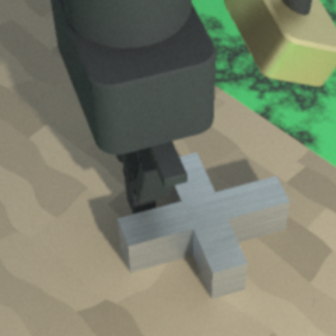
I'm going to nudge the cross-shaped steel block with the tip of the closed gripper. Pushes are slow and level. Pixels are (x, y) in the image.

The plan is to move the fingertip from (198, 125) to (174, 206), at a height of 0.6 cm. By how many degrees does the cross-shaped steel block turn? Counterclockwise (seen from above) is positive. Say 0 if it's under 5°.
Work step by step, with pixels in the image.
In the image, it goes mostly down.
The center of mass is at (204, 224). Projected to the push's height, it's at (203, 230).
The push's line passes left of the center of mass.
Pushing down, left of the center of mass, turns it counterclockwise.
Answer: 18
